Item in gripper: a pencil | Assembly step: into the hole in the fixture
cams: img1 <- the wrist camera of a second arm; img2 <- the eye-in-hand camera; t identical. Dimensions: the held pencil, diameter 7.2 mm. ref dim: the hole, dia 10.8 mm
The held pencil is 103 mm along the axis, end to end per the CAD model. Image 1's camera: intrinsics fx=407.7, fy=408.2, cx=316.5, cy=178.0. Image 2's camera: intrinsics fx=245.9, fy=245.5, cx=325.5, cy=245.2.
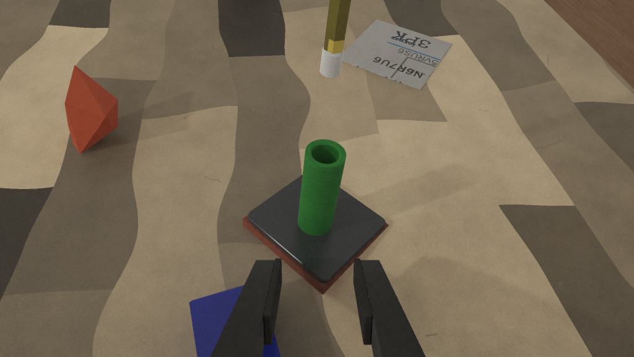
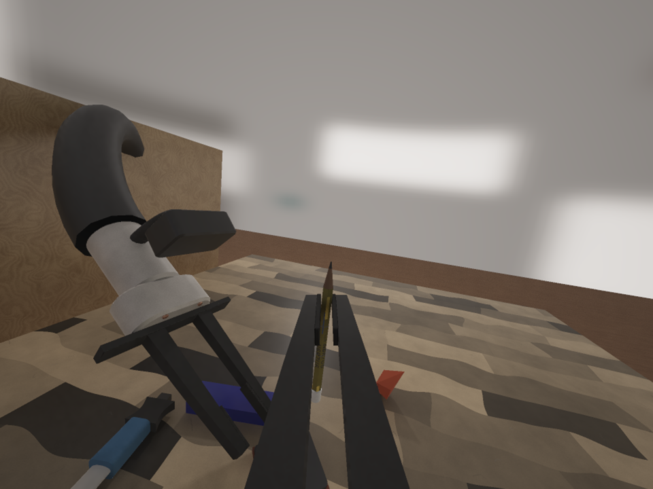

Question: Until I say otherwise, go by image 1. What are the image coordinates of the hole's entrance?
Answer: (325, 152)

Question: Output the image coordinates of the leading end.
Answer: (329, 73)

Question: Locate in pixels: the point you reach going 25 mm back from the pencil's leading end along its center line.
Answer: (339, 5)

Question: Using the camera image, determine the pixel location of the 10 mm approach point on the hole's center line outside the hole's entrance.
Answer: (328, 132)

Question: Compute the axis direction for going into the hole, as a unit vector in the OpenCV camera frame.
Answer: [-0.10, 0.69, 0.71]

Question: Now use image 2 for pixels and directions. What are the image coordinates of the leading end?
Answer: (315, 399)

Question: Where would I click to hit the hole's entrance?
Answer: (295, 421)

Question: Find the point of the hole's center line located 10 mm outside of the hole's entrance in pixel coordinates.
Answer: (296, 411)

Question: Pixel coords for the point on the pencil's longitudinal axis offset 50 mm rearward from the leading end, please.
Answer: (322, 338)

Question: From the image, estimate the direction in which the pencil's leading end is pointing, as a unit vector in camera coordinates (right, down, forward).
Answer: [-0.10, 0.96, 0.25]

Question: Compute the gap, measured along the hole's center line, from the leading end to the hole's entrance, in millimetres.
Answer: 26.9 mm

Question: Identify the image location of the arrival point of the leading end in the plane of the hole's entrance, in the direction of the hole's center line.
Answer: (309, 427)

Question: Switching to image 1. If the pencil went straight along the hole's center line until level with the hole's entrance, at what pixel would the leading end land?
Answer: (321, 133)

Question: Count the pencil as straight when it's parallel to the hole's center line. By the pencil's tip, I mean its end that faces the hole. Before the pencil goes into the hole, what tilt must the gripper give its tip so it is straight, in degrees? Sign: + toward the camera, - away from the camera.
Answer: +4°

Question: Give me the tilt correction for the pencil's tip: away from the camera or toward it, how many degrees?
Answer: Toward the camera, 4°

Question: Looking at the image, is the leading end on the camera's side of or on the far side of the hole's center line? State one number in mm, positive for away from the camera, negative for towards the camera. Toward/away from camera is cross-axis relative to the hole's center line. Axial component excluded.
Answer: 11.3

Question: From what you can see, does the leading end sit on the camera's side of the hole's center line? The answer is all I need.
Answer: no
